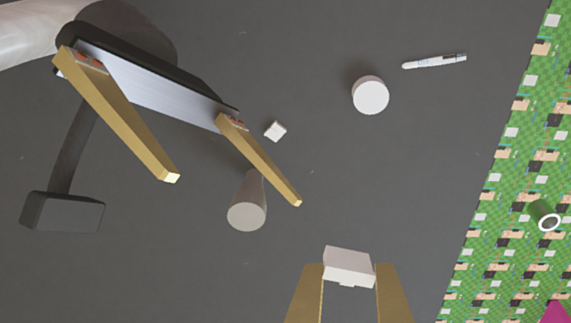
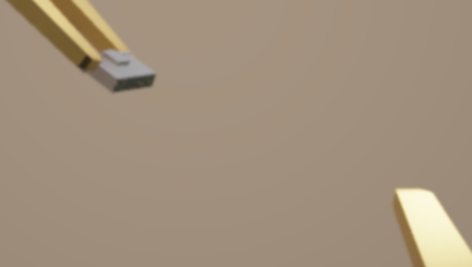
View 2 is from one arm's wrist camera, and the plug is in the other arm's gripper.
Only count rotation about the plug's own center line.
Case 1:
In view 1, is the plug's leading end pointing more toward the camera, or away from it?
away
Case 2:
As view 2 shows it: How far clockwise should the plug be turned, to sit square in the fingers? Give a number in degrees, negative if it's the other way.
17
